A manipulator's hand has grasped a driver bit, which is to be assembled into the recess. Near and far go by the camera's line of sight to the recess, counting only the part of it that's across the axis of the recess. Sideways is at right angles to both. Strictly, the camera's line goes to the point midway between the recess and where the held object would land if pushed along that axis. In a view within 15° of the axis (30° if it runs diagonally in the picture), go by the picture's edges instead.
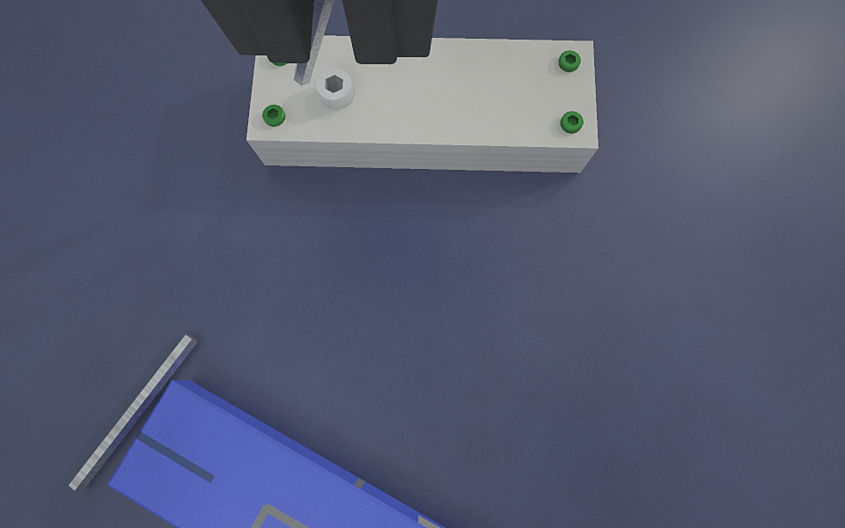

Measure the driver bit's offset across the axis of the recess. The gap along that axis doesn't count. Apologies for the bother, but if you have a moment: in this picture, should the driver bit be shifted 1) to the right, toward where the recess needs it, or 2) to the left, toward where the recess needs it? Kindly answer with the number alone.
1

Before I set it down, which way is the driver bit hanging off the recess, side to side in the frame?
Left

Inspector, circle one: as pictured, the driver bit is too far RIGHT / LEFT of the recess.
Left

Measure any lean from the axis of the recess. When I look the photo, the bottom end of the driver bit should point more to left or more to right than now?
right

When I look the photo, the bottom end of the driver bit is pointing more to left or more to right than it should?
left

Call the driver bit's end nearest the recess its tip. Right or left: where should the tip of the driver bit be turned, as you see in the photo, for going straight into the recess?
right

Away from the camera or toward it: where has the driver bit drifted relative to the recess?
Toward it

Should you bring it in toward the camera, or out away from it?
Out away from it

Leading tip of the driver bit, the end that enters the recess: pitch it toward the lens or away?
Toward the lens

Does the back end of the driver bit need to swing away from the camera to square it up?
Yes
